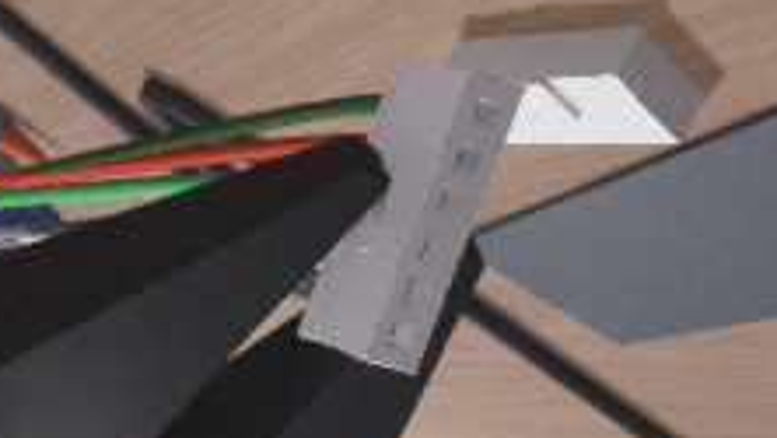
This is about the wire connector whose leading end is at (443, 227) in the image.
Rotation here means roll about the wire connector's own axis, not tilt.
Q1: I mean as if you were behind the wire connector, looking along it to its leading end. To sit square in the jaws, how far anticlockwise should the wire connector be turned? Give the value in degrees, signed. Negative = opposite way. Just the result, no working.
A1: +18
